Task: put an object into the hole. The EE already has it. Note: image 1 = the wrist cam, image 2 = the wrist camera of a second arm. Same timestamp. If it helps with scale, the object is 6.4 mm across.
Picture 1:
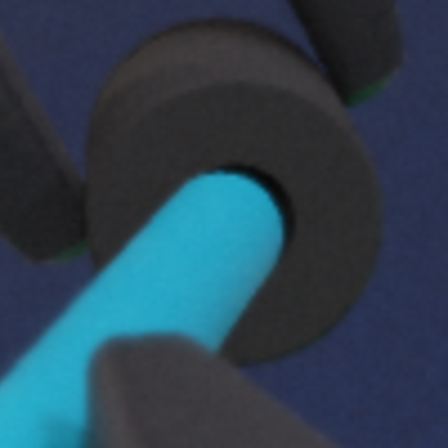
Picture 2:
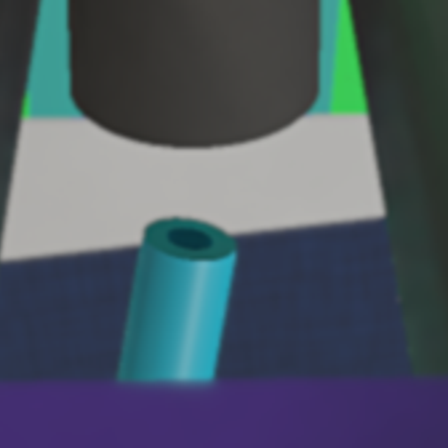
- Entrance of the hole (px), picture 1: (235, 223)
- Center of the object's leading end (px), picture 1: (221, 233)
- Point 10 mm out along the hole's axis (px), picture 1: (244, 258)
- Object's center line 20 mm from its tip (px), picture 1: (158, 313)
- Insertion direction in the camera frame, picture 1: [0.03, -0.30, 0.95]
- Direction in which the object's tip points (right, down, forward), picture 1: [0.22, -0.29, 0.93]
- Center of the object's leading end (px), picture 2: (189, 238)
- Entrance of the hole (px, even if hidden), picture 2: (194, 90)
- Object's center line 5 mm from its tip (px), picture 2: (178, 304)
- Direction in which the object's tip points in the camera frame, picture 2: [0.16, -0.96, -0.24]
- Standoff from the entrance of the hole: 0.0103 m
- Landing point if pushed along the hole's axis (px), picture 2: (188, 103)
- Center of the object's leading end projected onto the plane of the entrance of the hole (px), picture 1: (213, 199)
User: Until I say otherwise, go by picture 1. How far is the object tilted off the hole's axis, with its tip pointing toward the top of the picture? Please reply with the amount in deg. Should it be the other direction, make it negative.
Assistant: 0
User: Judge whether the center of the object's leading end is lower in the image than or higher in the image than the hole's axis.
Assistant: Higher
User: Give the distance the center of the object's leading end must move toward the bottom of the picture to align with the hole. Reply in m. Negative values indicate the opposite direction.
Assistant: 0.0014
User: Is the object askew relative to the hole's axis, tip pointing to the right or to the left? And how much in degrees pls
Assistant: Right, 11 deg
